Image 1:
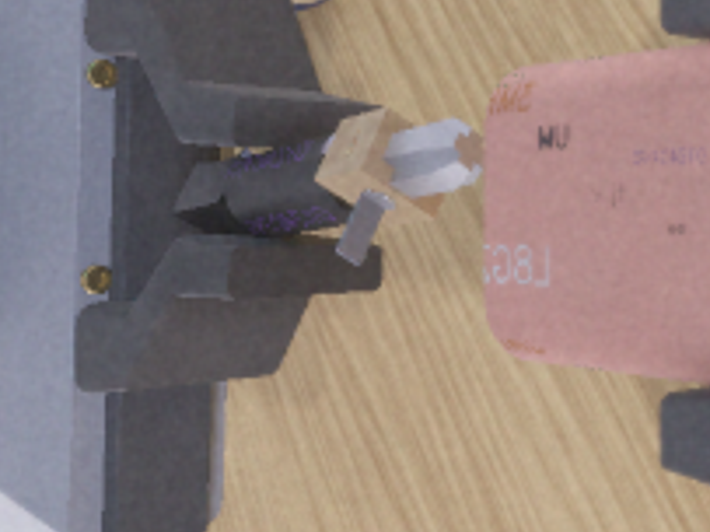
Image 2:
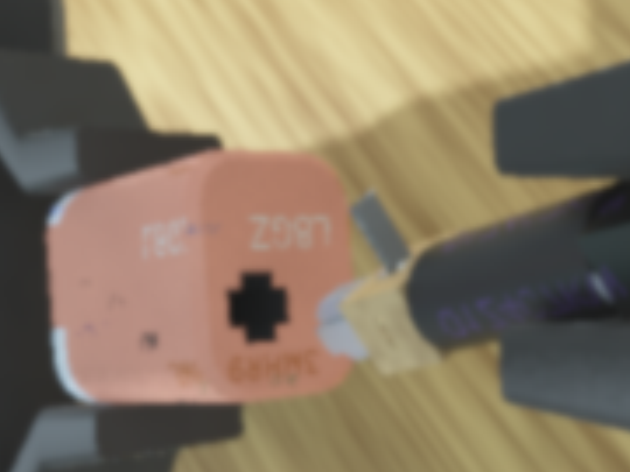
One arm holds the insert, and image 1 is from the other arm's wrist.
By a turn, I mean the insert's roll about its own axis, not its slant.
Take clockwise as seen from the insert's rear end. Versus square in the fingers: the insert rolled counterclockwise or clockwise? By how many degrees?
30° counterclockwise
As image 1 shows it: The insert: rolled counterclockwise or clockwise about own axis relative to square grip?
clockwise
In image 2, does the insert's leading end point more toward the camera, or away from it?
away
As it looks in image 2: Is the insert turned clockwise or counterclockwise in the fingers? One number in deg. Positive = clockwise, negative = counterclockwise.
-30
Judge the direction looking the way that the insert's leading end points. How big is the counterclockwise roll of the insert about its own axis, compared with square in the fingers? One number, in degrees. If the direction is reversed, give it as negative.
30
